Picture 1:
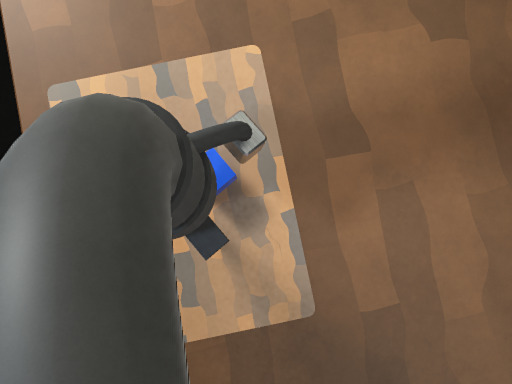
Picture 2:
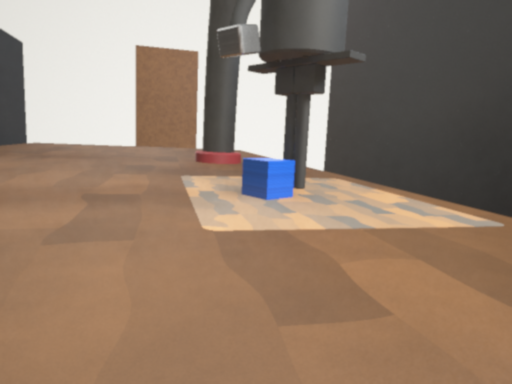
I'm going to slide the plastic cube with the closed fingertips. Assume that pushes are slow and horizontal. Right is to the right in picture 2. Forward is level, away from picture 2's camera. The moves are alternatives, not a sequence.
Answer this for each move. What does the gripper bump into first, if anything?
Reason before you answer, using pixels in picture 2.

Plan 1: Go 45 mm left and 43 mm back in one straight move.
Path of the gripper's tip: (292, 187) to (246, 191)
Height above the table: 6 mm to 6 mm
After 13 mm, a finger hits the plastic cube at (276, 186).
Answer: The plastic cube

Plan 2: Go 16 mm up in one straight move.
Path of the gripper's tip: (292, 187) to (293, 171)
Height above the table: 6 mm to 22 mm
Nothing is in the way.
Answer: Nothing

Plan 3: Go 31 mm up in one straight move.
Path of the gripper's tip: (292, 187) to (294, 156)
Height above the table: 6 mm to 37 mm
Nothing is in the way.
Answer: Nothing

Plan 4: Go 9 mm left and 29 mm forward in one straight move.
Path of the gripper's tip: (292, 187) to (282, 183)
Height above the table: 6 mm to 6 mm
Nothing is in the way.
Answer: Nothing
